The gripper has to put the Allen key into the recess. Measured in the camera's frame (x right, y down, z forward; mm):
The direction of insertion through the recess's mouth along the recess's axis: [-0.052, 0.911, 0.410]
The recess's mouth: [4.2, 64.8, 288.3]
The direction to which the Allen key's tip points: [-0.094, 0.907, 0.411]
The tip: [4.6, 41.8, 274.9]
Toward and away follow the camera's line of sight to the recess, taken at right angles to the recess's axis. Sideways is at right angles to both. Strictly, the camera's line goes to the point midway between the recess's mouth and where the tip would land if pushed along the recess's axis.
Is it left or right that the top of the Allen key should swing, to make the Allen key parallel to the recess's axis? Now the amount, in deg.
2.4° left

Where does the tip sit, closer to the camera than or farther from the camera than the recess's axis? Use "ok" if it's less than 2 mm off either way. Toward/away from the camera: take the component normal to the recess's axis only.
Closer

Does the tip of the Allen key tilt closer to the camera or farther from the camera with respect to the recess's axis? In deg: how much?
0.0°

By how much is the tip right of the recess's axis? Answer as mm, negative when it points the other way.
-0.8
